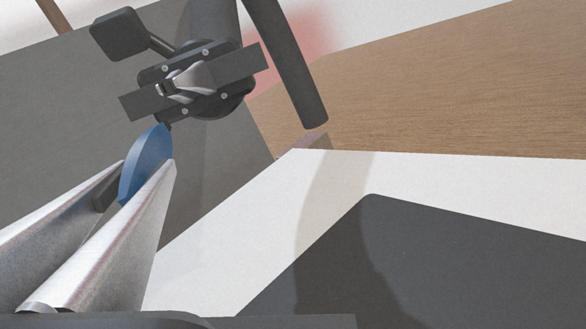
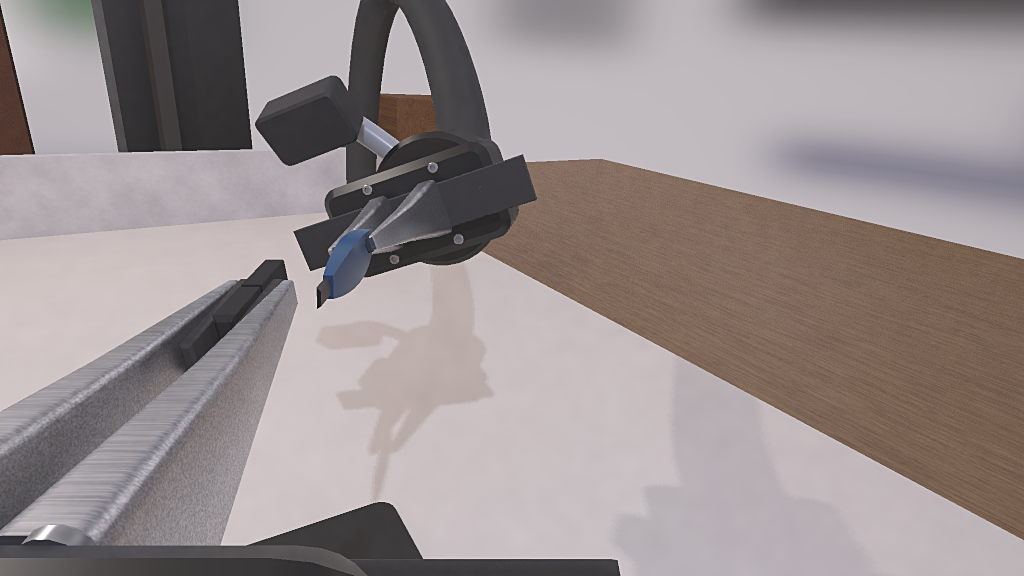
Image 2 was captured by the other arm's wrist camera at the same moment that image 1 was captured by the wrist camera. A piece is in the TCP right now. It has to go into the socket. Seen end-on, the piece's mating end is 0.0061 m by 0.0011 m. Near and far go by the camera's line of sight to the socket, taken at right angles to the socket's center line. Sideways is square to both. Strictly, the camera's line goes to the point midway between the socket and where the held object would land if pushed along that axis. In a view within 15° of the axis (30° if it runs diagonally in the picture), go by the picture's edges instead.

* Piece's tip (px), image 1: (167, 122)
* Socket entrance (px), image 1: (163, 88)
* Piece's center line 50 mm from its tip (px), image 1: (149, 163)
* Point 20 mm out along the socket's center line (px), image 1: (150, 90)
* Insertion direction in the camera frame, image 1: [-0.05, -0.28, 0.96]
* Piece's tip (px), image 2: (318, 298)
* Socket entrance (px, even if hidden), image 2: (279, 278)
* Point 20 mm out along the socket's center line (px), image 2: (310, 241)
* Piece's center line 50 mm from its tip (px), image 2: (355, 255)
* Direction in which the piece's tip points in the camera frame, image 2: [0.07, 0.28, -0.96]
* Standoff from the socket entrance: 22.9 mm
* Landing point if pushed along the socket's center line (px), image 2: (286, 347)
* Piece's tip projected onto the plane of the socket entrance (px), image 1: (180, 116)
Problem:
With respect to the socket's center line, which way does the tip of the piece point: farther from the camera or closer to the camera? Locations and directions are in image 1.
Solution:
Farther
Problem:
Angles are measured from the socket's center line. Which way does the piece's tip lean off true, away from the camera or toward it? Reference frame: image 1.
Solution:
Away
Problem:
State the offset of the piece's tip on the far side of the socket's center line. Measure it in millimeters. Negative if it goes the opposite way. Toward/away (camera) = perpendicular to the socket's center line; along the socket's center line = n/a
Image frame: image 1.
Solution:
-2.7
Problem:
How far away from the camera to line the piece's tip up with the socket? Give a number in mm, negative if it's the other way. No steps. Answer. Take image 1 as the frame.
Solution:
2.7
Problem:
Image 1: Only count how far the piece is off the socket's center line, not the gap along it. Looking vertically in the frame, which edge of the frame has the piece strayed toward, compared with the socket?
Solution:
The bottom edge
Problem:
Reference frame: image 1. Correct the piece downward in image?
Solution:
No
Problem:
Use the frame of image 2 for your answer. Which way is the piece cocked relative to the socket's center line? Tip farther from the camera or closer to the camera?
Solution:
Closer
